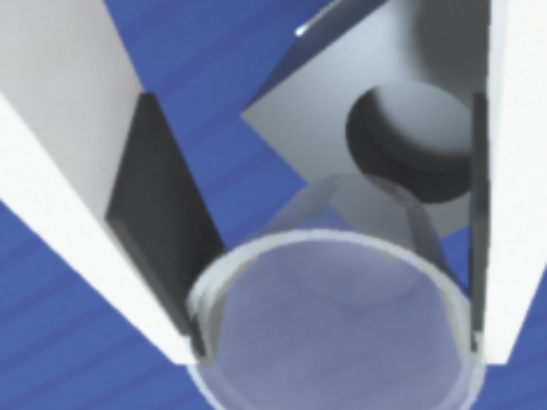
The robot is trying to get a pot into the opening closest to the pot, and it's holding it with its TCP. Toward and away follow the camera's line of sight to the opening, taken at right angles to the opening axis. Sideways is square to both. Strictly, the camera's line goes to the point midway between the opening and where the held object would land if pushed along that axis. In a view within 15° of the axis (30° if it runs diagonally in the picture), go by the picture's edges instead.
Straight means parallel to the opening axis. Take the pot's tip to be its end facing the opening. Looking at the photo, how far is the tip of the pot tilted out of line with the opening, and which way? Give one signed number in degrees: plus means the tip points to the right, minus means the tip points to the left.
-7.2°

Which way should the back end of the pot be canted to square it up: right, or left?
It should be canted left.

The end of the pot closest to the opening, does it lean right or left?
It leans left.

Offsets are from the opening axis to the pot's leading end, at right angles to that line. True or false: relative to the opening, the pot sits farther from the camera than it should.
False

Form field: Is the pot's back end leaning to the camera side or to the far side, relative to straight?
The back end leans 12.2° to the camera side.

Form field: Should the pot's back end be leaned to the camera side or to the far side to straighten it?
The back end should be leaned 12.2° to the far side.

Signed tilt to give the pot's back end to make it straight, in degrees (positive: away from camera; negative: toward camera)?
+12.2°

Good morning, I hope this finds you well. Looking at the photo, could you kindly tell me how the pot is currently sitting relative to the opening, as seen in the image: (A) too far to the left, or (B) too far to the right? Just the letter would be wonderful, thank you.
A
